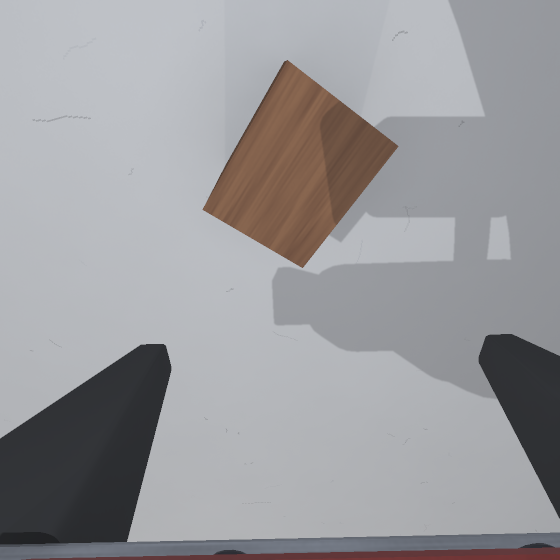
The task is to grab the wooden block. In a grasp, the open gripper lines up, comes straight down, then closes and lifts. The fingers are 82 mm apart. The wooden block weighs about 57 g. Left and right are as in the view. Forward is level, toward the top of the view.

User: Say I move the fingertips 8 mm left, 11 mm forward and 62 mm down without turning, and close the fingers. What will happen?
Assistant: It slips out as the fingers close.
